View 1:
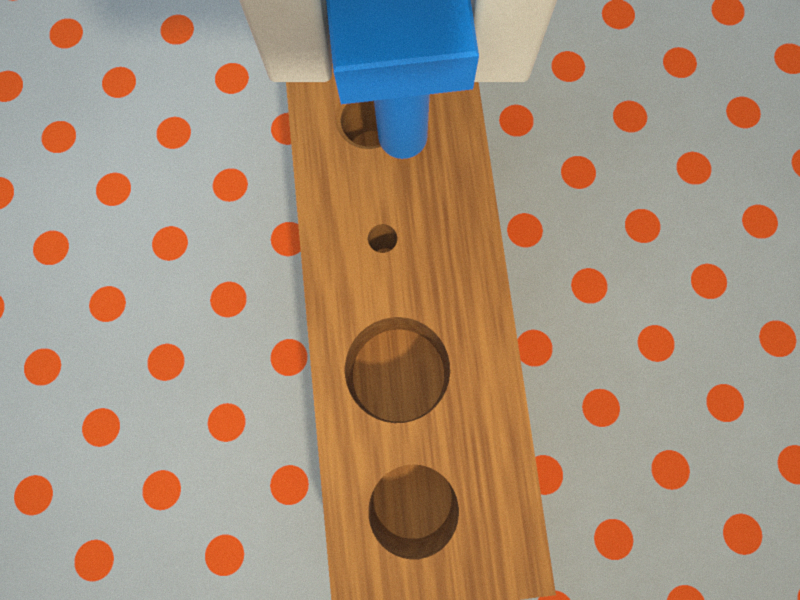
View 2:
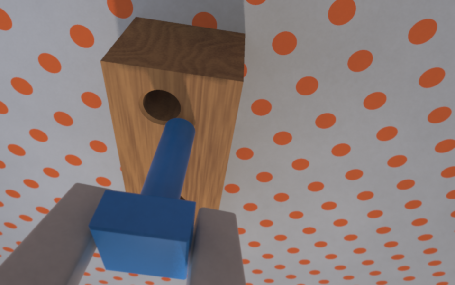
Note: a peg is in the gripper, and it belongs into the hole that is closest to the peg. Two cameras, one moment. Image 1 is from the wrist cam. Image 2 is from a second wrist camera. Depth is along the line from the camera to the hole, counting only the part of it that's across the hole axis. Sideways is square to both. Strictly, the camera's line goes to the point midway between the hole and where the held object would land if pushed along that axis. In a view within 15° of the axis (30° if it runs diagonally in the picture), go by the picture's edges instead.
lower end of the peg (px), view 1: (402, 135)
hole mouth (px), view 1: (368, 117)
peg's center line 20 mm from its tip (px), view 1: (401, 84)
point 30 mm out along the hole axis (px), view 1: (358, 31)
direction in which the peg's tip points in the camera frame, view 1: [0.01, 0.19, 0.98]
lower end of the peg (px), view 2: (180, 130)
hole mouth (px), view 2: (161, 107)
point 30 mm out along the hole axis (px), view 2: (132, 181)
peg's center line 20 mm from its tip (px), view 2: (166, 176)
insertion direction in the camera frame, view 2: [0.06, -0.68, 0.73]
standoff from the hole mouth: 2 mm
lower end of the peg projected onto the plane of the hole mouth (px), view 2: (181, 125)
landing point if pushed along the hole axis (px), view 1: (402, 141)

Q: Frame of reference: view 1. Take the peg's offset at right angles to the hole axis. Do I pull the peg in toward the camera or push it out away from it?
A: Push it out away from the camera, 6 mm.

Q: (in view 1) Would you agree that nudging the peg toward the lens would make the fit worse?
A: Yes

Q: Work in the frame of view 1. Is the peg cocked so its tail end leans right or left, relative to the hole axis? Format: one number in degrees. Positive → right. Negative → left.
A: -1

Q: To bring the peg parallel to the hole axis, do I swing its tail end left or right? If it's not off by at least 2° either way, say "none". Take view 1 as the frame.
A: none

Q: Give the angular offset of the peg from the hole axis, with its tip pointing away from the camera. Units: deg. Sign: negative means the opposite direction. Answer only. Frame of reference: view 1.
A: 0

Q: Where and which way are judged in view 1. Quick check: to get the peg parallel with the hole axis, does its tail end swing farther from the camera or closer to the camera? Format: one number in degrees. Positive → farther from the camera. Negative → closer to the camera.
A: 0

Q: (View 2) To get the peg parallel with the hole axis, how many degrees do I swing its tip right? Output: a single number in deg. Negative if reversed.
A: -1

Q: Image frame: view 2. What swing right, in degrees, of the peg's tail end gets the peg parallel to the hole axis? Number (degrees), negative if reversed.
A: 1
